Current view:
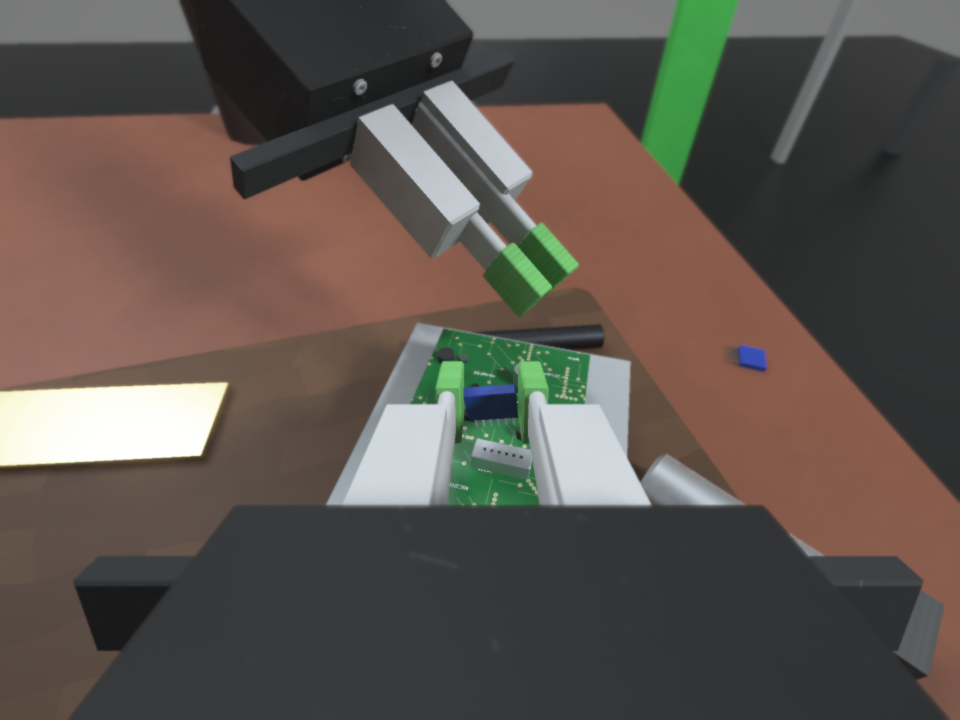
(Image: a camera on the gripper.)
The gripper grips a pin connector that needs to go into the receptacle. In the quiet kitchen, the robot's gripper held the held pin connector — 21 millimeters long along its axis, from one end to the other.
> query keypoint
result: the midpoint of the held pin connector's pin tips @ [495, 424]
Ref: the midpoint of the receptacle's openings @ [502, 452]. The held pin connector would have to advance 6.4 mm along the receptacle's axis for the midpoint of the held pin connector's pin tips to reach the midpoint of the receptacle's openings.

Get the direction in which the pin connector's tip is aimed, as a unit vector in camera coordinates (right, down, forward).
[0.11, 0.62, 0.77]
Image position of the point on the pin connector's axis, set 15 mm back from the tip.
[491, 400]
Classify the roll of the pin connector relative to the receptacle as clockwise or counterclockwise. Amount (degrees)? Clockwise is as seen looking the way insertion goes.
13.4° counterclockwise
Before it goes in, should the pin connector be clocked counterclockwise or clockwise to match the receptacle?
clockwise
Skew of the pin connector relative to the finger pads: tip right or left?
right
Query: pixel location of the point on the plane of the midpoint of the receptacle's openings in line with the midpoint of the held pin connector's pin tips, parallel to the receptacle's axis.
[494, 435]
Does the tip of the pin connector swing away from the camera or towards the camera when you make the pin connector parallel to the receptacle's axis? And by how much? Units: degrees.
6.3° towards
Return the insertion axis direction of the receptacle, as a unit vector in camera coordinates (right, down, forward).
[-0.03, 0.70, 0.72]
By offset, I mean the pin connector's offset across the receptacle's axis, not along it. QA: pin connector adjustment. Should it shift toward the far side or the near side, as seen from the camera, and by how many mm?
Near side, 6.8 mm
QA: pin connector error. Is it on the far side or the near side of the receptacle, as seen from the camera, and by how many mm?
Far side, 6.8 mm
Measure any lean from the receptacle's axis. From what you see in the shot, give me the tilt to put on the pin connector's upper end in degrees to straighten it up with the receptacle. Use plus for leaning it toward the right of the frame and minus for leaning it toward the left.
7.5°
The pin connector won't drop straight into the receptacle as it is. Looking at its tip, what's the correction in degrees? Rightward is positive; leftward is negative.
-7.5°
